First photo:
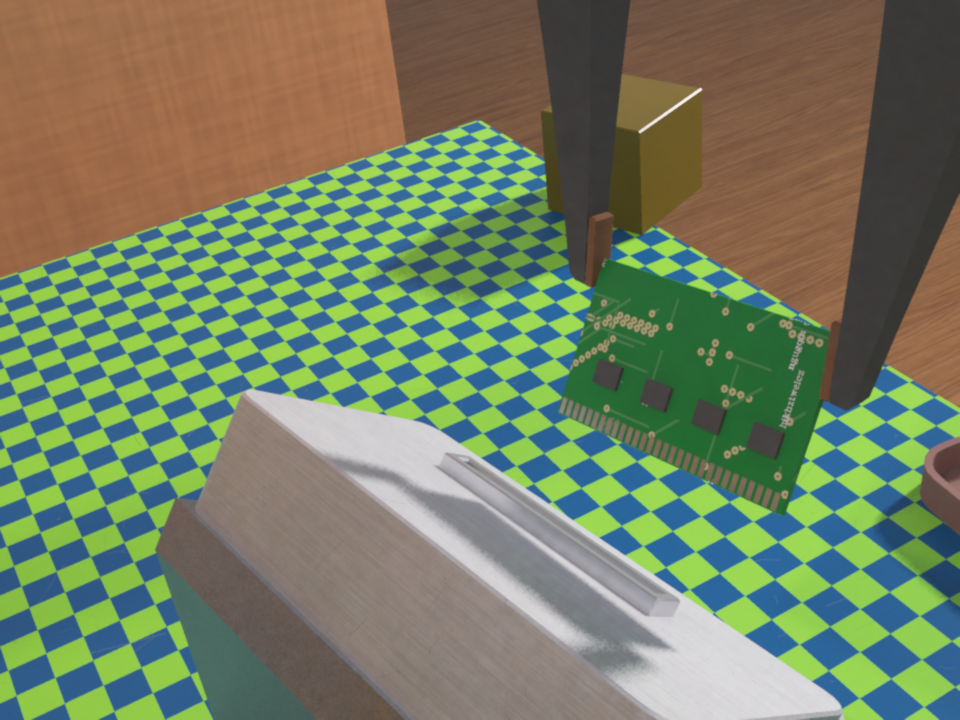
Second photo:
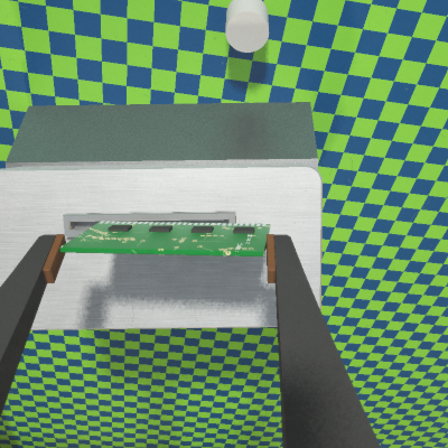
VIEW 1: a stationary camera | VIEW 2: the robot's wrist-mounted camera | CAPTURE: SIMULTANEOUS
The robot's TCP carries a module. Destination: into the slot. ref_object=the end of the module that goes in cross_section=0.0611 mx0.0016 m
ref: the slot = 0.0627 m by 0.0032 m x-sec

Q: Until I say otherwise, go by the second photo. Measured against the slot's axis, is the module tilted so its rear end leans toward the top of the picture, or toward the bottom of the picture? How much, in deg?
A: down, 5°

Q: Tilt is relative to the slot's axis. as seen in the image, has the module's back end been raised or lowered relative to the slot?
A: it's been lowered.

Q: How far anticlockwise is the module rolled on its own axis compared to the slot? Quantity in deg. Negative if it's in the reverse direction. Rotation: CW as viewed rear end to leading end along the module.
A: -1

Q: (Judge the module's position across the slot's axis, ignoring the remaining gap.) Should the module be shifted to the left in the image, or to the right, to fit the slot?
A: It should be shifted to the left.

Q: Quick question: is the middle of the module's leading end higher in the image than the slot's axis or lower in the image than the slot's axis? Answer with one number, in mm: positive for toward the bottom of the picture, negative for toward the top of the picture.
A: -3.4

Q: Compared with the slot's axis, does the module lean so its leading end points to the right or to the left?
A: right

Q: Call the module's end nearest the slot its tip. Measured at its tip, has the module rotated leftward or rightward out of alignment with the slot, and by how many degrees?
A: Rightward, 5°
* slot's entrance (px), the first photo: (554, 520)
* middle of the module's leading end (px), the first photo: (661, 460)
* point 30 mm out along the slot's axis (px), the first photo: (609, 397)
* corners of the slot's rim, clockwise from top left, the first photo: (460, 458), (469, 459), (663, 592), (655, 592)
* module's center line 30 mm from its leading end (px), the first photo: (705, 324)
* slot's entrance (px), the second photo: (149, 224)
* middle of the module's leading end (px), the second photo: (184, 224)
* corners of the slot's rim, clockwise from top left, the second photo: (70, 221), (228, 219), (228, 227), (70, 229)
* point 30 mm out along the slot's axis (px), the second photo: (134, 237)
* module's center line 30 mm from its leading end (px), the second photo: (165, 246)
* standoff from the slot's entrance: 23.3 mm
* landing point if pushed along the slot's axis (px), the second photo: (190, 216)
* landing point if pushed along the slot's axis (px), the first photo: (616, 557)
